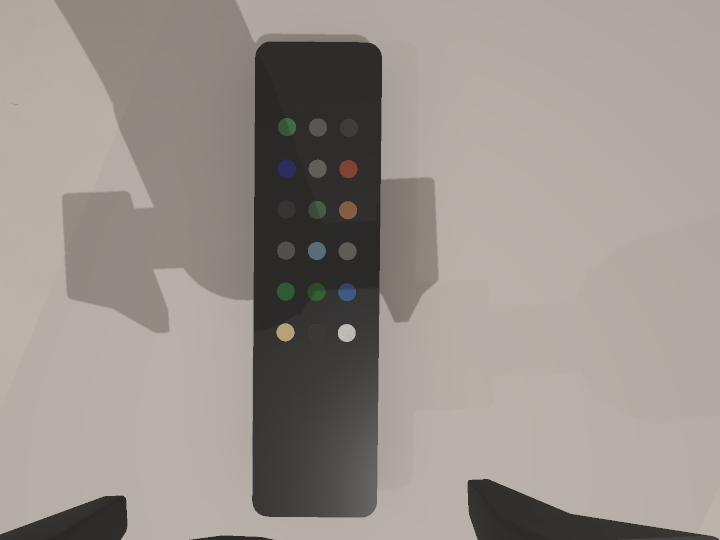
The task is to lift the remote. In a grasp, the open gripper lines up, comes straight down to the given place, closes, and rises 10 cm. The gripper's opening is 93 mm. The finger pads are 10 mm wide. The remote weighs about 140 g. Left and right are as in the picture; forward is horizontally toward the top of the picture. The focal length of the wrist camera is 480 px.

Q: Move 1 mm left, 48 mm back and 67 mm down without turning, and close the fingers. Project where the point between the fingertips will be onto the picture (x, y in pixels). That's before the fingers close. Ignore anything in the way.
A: [317, 536]

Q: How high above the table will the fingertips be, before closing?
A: 11 mm

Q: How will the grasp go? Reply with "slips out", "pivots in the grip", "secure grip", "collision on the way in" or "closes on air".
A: closes on air

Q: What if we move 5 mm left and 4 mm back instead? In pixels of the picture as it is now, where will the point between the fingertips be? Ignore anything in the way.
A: [277, 519]

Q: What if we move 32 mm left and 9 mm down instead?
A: [190, 488]

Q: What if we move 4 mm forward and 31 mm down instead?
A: [309, 444]

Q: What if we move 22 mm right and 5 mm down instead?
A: [376, 496]
